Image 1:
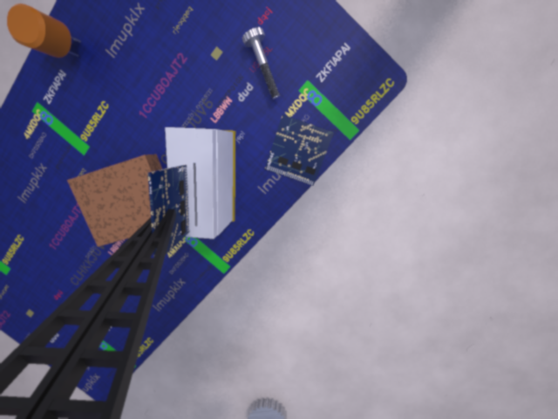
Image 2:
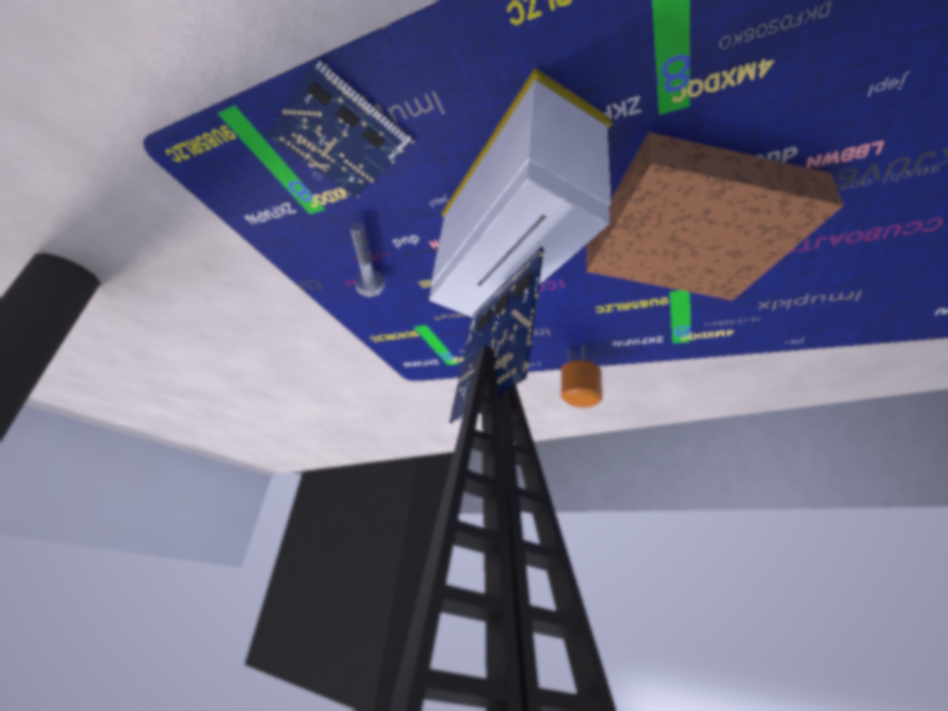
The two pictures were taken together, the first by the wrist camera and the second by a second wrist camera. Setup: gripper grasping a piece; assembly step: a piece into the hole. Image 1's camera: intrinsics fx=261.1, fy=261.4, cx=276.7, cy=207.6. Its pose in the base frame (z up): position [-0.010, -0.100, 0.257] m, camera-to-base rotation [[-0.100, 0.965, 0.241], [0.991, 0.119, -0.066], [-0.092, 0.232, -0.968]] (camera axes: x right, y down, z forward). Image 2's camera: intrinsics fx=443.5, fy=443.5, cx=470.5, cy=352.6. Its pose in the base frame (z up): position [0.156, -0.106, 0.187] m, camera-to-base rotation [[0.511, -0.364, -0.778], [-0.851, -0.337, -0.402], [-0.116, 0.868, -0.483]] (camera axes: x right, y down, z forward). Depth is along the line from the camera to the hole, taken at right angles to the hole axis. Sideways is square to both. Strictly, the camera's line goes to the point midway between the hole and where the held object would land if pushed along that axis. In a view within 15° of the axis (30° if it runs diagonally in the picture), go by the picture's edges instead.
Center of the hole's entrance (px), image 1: [195, 195]
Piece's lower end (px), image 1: [187, 199]
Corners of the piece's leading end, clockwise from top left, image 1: [184, 165], [187, 165], [189, 231], [187, 231]
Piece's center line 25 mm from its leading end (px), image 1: [173, 207]
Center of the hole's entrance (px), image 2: [508, 254]
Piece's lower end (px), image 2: [505, 283]
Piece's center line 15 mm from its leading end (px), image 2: [499, 313]
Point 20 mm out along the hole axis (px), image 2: [504, 293]
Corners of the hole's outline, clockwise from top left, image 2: [542, 214], [547, 216], [480, 286], [476, 284]
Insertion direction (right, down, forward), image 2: [0.12, -0.87, 0.48]
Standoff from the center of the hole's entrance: 15.0 mm
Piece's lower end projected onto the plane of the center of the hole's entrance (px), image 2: [507, 254]
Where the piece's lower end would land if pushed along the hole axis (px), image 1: [195, 195]
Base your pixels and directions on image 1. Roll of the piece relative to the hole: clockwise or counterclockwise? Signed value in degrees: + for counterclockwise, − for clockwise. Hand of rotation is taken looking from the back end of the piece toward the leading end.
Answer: 0
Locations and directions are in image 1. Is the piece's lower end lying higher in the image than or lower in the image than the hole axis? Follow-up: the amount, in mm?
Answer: 0.2 mm higher
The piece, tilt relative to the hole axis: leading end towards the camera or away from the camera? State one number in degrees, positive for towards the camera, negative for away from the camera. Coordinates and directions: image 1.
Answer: -4
